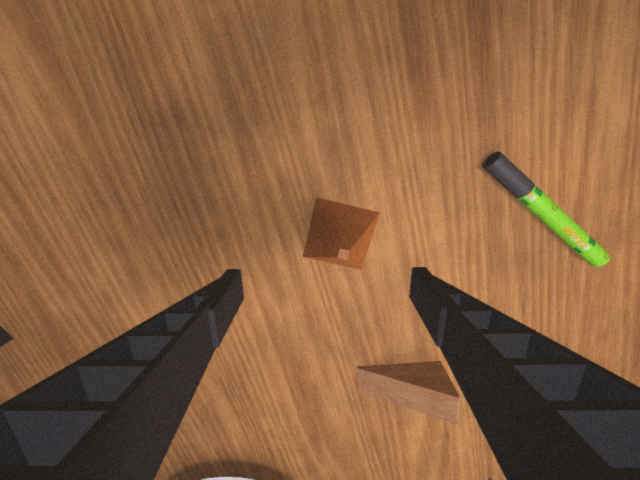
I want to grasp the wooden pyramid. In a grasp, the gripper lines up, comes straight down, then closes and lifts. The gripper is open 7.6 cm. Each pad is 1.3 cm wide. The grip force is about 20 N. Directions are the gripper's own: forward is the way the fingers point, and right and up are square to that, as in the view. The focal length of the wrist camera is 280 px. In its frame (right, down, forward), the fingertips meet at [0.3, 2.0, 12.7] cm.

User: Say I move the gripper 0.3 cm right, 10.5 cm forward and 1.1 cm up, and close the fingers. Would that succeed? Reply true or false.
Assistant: false

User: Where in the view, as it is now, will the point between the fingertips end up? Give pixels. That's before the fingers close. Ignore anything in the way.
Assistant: [329, 209]

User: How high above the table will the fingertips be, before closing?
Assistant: 2.3 cm

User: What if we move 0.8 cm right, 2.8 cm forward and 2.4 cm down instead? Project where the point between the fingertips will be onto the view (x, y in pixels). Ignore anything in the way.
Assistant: [339, 297]

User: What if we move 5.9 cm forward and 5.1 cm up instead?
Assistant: [324, 160]

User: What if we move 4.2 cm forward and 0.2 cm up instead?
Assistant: [325, 248]

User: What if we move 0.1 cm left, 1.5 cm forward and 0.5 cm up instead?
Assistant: [324, 260]
